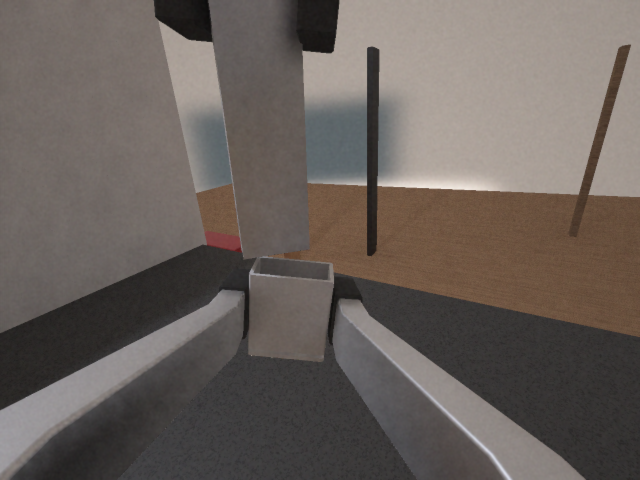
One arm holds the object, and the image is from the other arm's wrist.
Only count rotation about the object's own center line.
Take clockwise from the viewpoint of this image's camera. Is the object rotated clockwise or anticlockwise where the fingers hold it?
Anticlockwise
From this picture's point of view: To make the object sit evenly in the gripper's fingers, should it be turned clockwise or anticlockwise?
Clockwise
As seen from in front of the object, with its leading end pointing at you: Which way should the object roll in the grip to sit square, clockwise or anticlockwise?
Anticlockwise
